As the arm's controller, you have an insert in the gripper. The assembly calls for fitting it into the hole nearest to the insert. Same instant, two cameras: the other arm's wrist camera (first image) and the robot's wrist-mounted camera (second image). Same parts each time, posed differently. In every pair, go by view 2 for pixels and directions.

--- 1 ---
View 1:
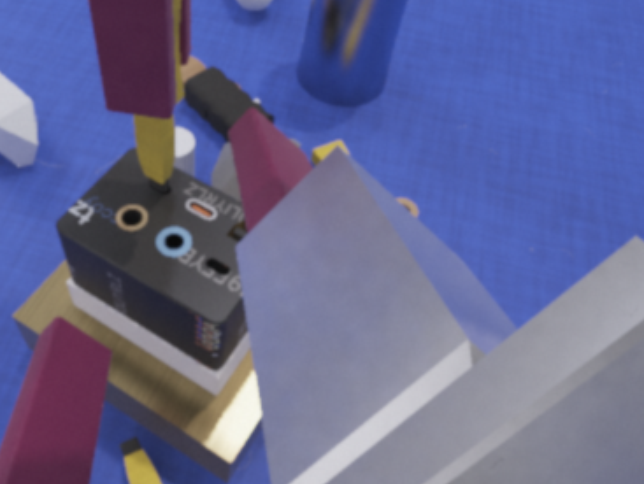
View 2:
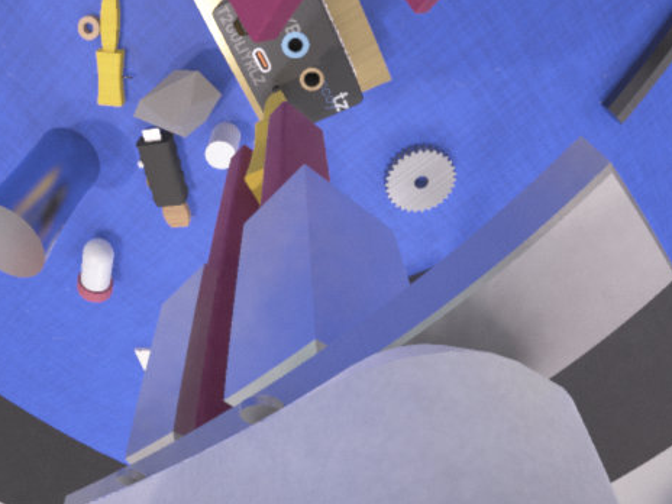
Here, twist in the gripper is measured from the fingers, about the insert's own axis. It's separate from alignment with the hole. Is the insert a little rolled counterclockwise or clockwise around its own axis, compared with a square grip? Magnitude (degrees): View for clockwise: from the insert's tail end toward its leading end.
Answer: Clockwise, 24°
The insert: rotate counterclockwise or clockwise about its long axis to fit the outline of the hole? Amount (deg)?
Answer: 0°
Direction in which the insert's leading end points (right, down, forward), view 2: [-0.04, -0.44, 0.90]

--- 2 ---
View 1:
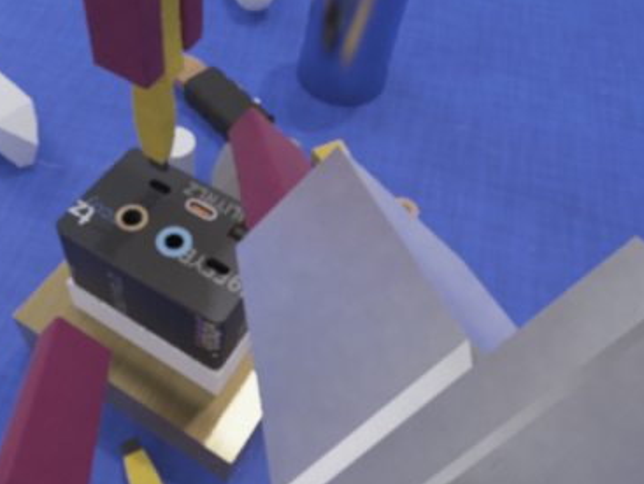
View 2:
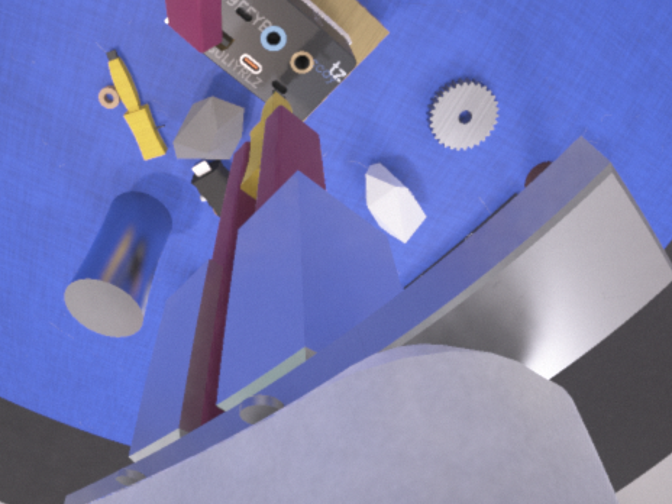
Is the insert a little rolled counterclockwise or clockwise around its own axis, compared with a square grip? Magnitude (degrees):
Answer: 0°
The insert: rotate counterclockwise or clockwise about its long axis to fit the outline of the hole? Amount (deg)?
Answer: 0°
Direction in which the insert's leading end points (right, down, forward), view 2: [-0.06, -0.44, 0.90]

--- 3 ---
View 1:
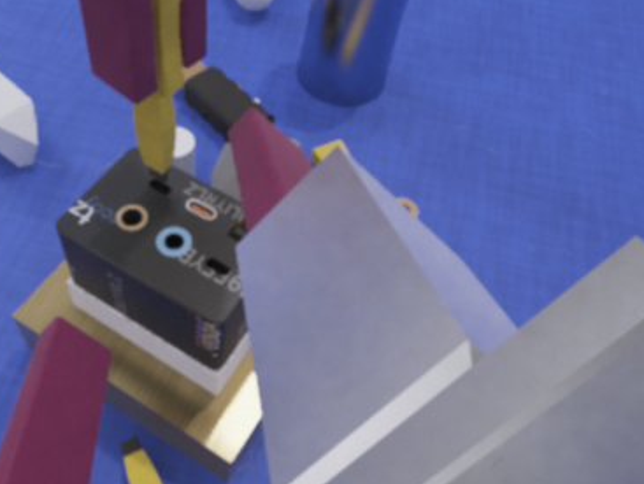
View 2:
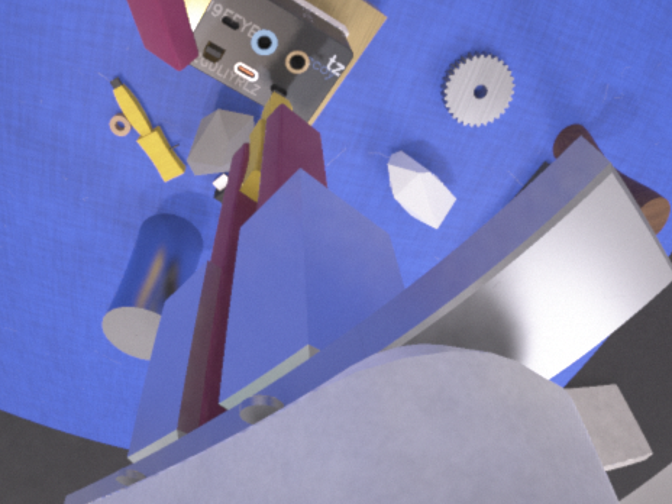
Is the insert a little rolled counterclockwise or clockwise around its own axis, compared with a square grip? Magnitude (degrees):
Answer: Counterclockwise, 9°
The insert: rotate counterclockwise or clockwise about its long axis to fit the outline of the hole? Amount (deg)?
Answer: 0°
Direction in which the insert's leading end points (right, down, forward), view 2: [-0.06, -0.44, 0.90]
